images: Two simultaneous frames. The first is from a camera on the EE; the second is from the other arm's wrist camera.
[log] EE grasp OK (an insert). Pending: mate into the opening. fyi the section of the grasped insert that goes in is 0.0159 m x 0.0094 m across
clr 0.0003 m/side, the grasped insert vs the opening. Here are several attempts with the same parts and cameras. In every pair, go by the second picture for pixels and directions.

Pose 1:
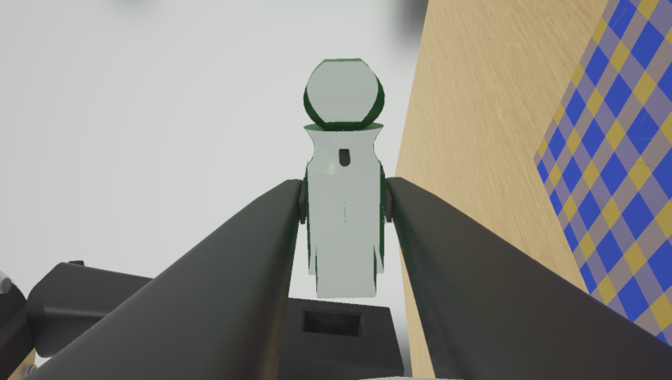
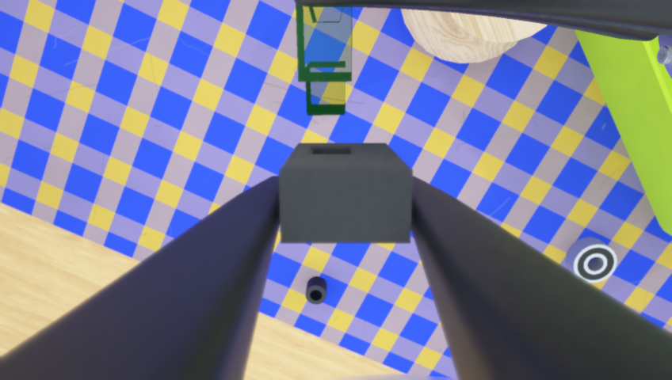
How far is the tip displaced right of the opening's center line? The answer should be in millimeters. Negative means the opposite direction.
-1
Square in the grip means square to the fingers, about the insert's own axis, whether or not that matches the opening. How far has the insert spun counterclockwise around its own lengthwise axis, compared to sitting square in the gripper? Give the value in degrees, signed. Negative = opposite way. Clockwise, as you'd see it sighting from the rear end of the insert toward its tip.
0
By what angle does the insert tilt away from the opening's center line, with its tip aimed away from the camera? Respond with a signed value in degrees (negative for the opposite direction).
9
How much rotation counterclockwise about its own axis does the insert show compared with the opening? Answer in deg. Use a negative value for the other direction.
-1
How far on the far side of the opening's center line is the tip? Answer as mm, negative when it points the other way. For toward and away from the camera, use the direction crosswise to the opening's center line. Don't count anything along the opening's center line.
2
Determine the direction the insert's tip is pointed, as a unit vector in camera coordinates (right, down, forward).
[0.01, 0.93, 0.36]

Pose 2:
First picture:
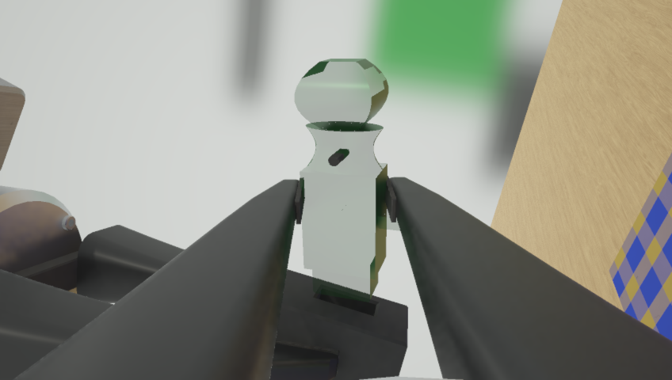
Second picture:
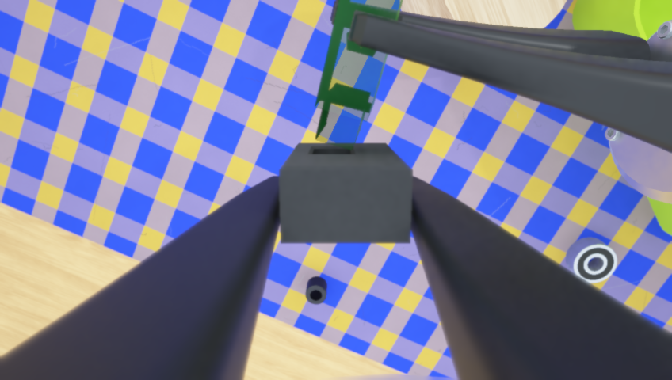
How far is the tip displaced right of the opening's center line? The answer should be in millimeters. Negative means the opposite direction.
2
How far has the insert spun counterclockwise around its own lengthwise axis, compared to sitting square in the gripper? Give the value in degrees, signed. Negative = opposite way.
-19
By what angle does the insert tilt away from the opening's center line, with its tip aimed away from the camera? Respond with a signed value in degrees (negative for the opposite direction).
13
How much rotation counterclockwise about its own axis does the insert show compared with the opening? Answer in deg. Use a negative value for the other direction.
-8
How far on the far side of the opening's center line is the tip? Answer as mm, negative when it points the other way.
-1
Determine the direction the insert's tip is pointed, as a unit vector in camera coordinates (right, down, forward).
[-0.23, 0.88, 0.42]
